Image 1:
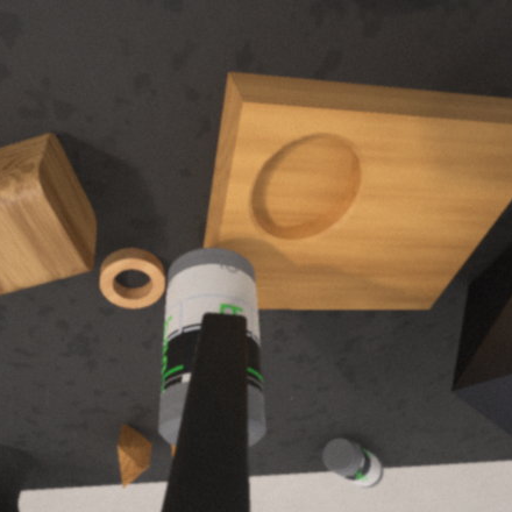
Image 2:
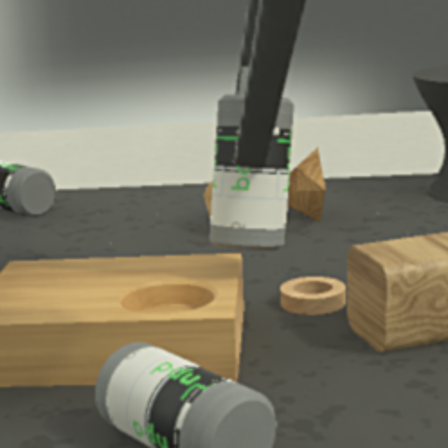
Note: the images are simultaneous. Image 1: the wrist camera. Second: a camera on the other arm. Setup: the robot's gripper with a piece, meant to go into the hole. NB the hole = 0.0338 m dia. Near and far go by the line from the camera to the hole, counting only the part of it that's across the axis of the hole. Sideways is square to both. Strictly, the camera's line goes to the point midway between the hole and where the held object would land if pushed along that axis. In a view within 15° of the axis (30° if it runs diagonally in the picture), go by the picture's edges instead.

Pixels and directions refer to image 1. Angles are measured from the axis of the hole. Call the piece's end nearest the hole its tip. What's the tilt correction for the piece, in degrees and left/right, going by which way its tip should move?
11° left

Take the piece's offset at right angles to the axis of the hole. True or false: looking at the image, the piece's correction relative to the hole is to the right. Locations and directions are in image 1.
True

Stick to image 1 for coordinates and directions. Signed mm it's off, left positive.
35 mm

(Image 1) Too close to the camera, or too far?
Too far.

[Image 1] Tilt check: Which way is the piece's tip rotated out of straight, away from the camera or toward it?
The tip is rotated 8° toward the camera.

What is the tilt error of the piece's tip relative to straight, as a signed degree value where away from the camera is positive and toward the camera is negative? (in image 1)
-8°

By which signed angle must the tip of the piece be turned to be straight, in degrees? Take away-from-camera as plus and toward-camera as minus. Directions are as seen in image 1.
+8°
